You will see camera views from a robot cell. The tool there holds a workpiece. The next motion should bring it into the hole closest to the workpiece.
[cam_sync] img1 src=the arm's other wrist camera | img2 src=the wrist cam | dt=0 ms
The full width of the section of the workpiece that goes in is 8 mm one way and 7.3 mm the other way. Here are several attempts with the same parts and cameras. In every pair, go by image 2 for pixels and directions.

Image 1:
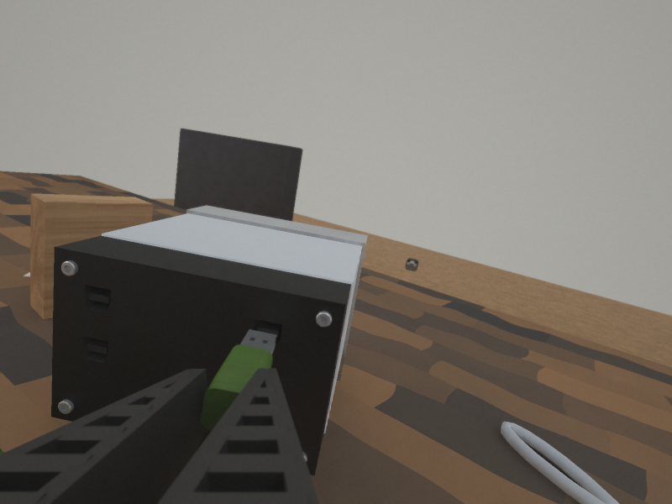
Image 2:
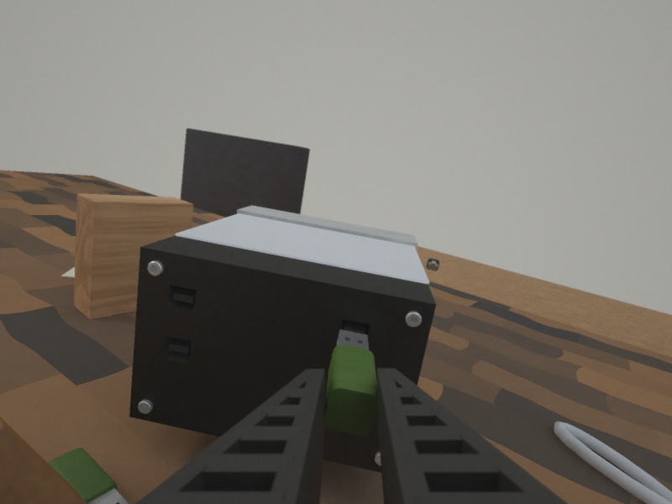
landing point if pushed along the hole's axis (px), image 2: (352,337)
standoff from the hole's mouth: 4 mm

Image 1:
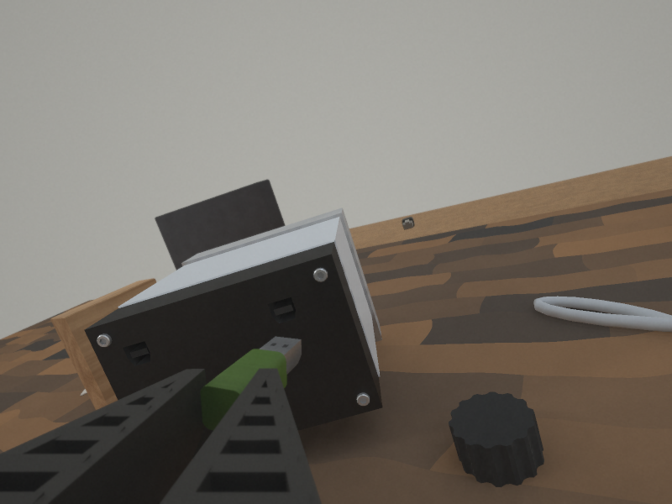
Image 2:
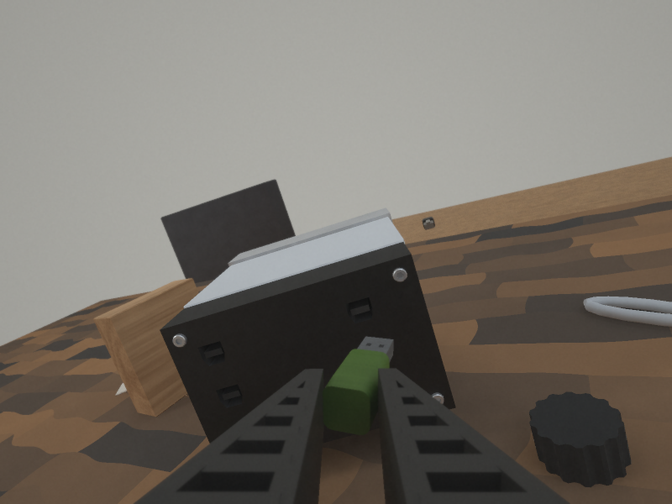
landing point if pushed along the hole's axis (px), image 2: (375,321)
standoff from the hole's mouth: 21 mm

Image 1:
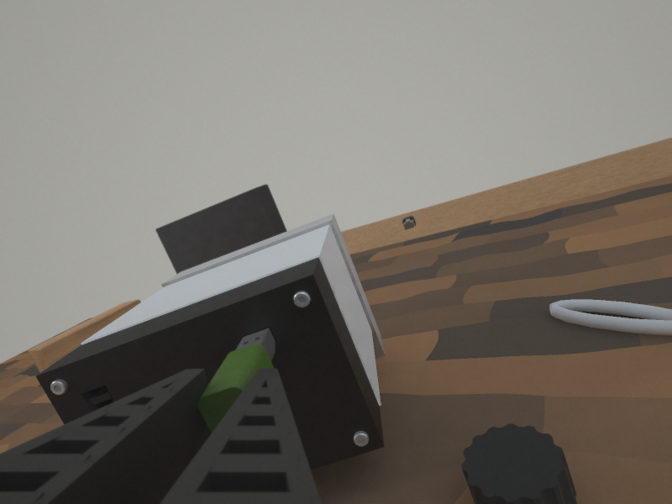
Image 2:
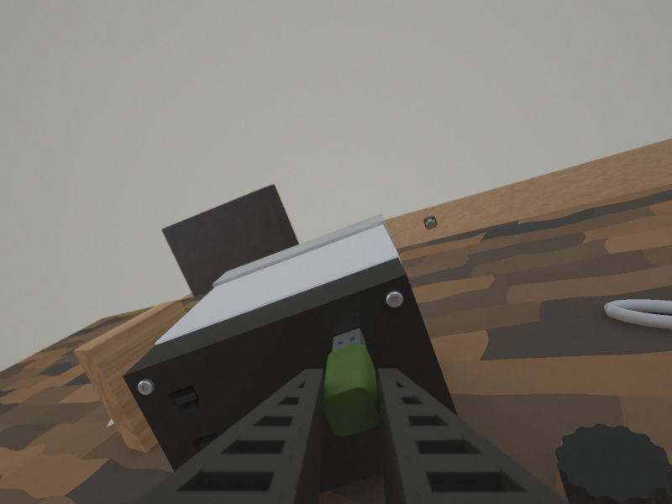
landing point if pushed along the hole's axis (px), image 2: (351,342)
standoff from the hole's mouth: 0 mm

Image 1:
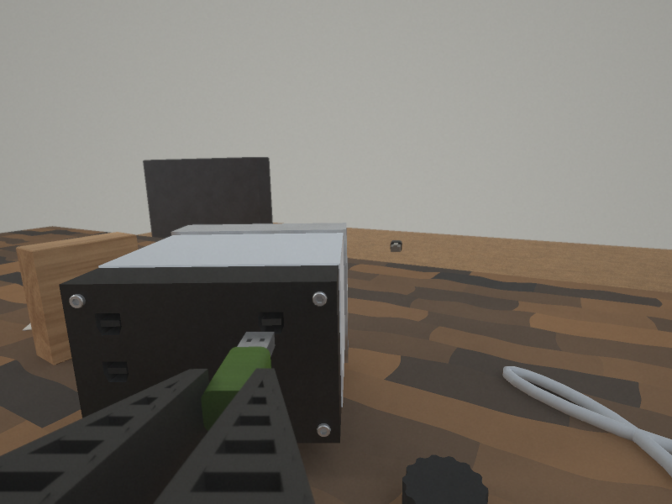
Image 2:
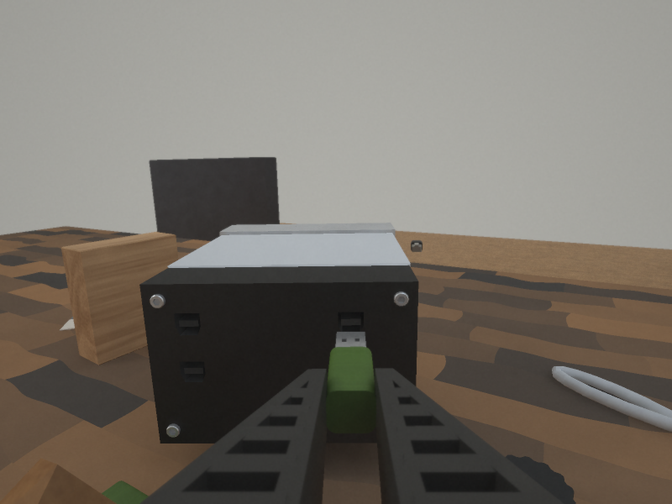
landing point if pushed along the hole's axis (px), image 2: (350,323)
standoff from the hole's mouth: 15 mm

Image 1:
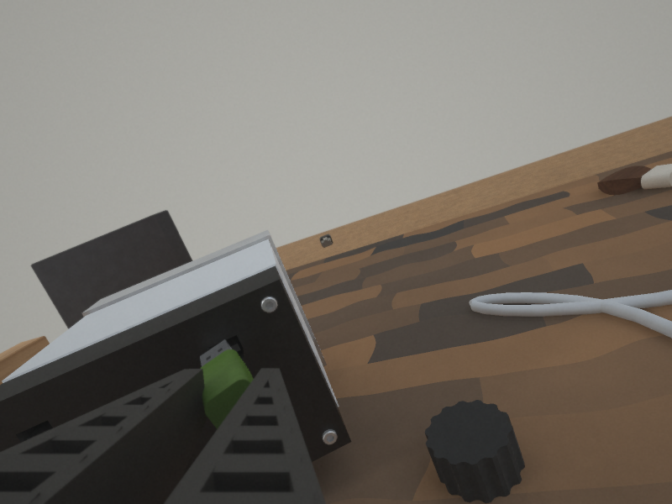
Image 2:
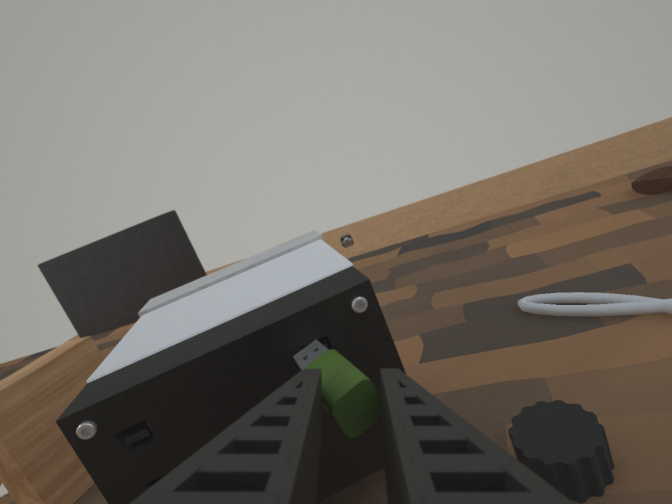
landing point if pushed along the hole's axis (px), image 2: (310,356)
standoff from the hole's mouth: 1 mm
